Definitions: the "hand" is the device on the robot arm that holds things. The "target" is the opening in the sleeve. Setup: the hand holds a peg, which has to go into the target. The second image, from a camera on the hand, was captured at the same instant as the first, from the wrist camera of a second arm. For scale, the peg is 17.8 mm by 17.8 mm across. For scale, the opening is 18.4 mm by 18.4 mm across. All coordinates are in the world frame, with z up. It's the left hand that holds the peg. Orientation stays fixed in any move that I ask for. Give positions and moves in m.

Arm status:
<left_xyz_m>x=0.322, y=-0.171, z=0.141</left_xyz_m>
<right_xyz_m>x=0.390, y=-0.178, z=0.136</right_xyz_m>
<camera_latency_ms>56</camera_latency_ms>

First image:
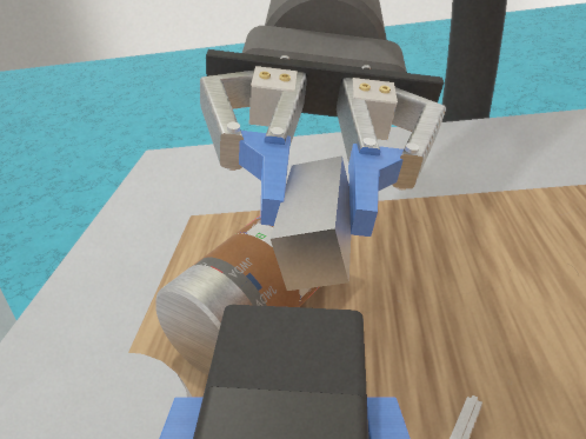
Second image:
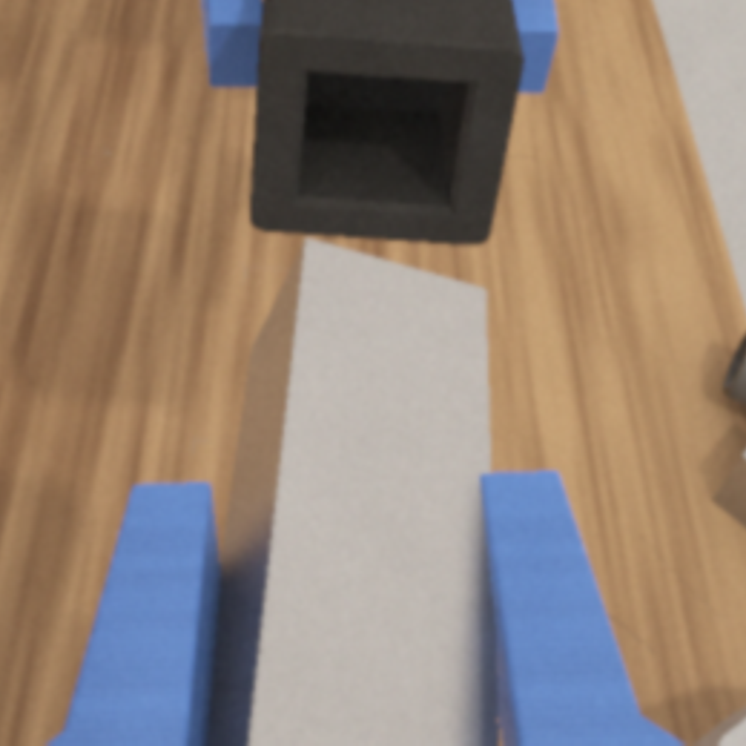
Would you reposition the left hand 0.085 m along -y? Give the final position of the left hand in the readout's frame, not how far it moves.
x=0.322, y=-0.256, z=0.141
